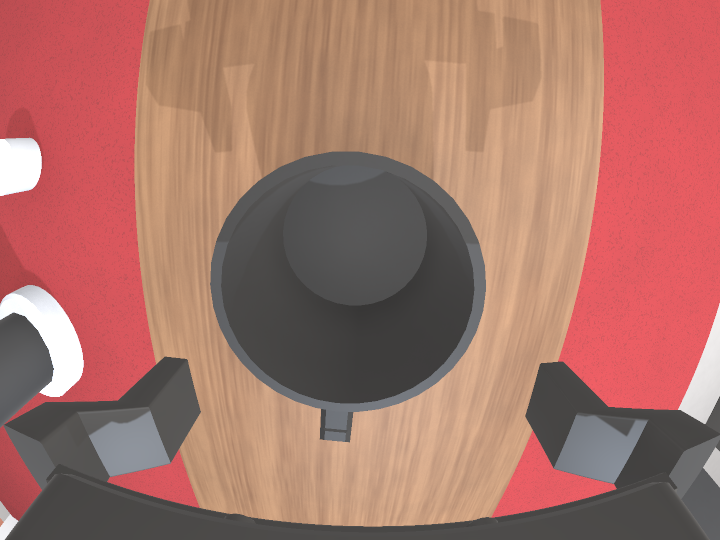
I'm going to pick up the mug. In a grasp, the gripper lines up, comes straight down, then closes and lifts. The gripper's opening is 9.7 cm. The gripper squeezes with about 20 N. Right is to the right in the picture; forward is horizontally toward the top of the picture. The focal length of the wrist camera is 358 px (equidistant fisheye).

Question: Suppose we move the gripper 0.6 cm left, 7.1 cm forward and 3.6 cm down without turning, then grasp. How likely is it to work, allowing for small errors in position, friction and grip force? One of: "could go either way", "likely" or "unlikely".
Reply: unlikely
